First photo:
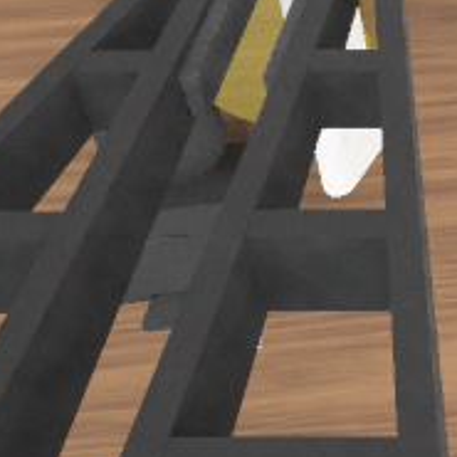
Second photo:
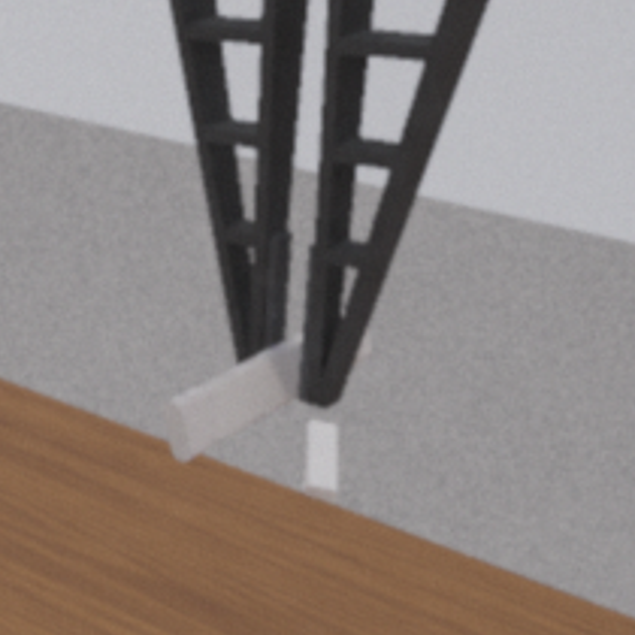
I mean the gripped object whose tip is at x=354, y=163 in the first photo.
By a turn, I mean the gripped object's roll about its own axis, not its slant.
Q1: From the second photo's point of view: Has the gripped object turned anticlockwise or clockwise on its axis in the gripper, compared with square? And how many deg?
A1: Anticlockwise, 19°

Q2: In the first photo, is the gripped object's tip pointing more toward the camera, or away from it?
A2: Away

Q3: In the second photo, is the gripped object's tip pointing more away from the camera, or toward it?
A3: Toward

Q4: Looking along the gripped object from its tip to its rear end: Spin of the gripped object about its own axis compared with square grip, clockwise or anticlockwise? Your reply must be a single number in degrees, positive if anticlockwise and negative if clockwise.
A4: +19
